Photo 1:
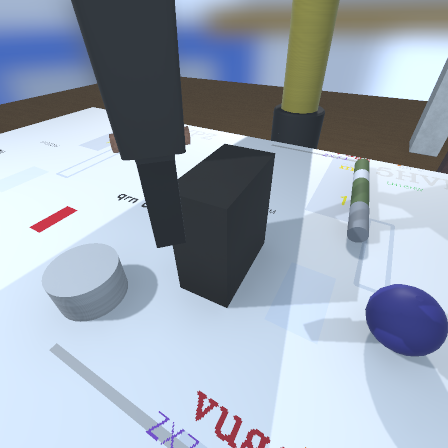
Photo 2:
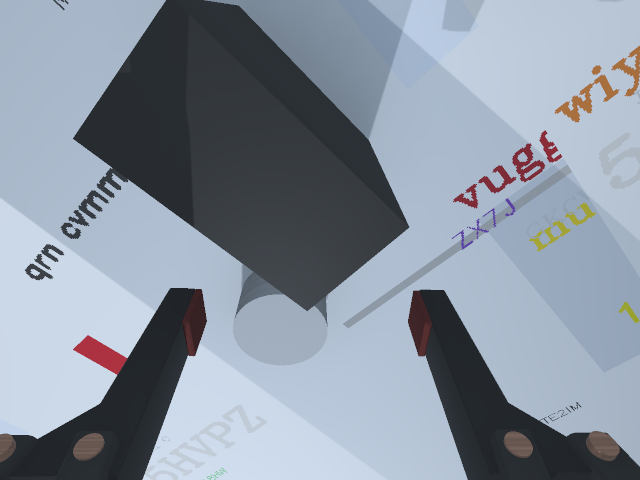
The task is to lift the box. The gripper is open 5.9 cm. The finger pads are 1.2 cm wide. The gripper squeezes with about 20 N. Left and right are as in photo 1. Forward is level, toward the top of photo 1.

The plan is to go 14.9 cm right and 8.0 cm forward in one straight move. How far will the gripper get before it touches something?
About 2.2 cm
